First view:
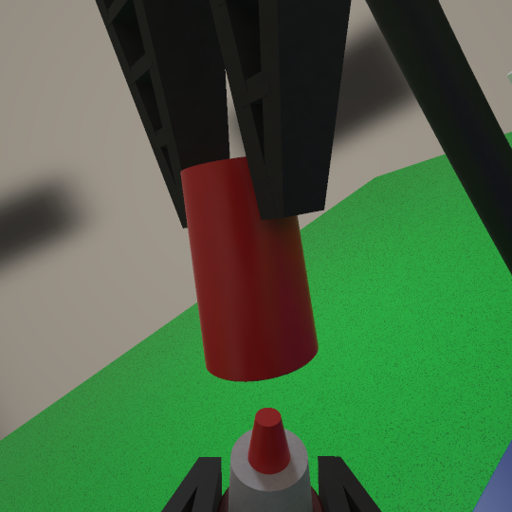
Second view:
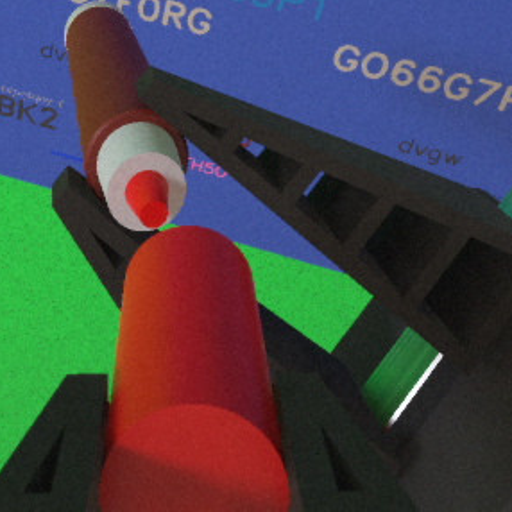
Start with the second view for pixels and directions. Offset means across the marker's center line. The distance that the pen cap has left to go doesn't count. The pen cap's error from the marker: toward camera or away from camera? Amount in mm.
Away from camera, 3.8 mm.
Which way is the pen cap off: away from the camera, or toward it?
away
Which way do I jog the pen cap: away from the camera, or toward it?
toward
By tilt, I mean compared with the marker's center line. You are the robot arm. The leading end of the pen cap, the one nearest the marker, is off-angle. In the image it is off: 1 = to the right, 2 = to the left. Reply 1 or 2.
1
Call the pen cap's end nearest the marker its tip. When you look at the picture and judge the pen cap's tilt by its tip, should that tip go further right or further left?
The tip should go further left.
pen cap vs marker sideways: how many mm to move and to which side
1.6 mm, left
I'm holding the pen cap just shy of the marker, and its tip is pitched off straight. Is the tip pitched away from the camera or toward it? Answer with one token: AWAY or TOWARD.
AWAY
